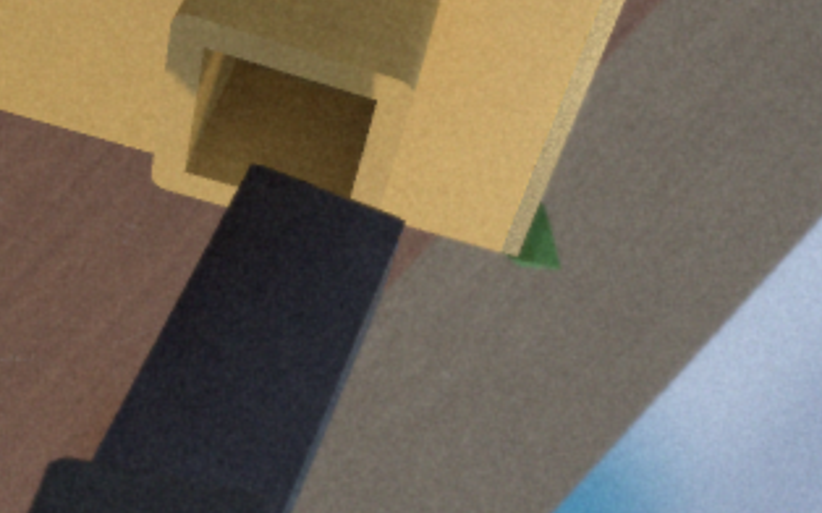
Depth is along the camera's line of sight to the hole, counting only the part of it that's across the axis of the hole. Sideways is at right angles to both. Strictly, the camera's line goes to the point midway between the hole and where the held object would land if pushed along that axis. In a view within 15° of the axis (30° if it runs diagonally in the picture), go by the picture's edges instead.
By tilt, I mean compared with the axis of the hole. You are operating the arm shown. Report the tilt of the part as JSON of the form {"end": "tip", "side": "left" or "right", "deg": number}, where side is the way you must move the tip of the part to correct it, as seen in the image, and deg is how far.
{"end": "tip", "side": "left", "deg": 5}
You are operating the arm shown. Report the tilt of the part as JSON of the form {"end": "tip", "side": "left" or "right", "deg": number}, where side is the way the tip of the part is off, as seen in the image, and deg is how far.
{"end": "tip", "side": "right", "deg": 5}
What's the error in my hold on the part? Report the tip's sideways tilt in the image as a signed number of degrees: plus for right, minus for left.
5°
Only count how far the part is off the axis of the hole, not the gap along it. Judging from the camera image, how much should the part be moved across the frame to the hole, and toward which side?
6.9 mm toward the left
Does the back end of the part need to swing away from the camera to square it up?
No
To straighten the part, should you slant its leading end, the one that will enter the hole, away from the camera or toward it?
away
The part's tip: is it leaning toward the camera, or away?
toward
